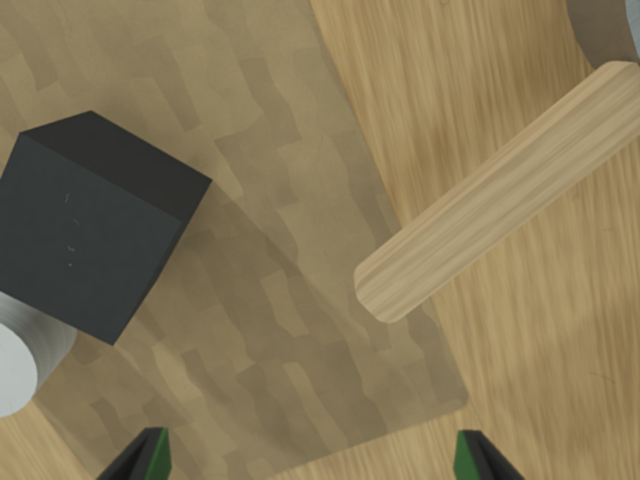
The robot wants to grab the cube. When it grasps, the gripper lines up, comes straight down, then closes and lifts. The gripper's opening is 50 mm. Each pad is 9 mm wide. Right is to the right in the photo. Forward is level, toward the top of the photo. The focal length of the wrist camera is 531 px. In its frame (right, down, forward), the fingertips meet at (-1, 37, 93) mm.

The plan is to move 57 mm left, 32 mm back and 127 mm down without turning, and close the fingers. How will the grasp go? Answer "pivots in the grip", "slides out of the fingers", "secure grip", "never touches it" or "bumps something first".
bumps something first

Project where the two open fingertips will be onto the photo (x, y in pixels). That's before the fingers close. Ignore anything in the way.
(121, 291) and (240, 292)
